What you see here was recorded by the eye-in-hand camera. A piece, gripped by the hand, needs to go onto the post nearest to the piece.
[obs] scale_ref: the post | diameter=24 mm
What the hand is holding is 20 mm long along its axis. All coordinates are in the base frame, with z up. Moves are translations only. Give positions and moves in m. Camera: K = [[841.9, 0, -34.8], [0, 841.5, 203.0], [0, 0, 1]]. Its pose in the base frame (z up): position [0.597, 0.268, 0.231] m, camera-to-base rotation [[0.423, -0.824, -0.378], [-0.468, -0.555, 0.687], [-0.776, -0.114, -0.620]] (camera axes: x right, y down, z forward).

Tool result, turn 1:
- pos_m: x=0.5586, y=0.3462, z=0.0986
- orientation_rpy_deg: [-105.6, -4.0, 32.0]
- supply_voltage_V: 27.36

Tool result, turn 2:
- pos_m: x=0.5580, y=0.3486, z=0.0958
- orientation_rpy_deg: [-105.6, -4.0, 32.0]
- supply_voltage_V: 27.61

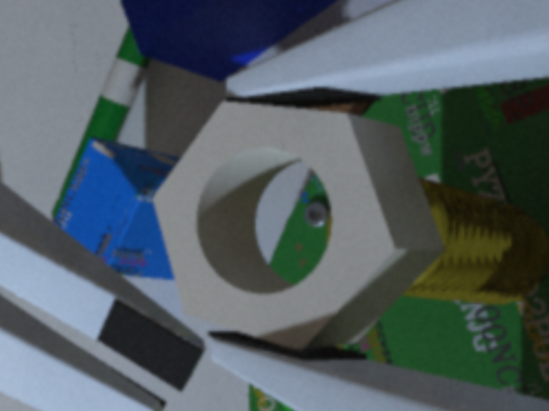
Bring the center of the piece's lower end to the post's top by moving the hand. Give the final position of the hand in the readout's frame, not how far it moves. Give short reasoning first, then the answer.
Now at x=0.5580, y=0.3486, z=0.0958
Move by x=0.0028, y=-0.0036, z=-0.0157
x: 0.5580 + 0.0028 = 0.5608
y: 0.3486 - 0.0036 = 0.3450
z: 0.0958 - 0.0157 = 0.0801
=> x=0.5608, y=0.3450, z=0.0801
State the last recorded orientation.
[-105.6, -4.0, 32.0]
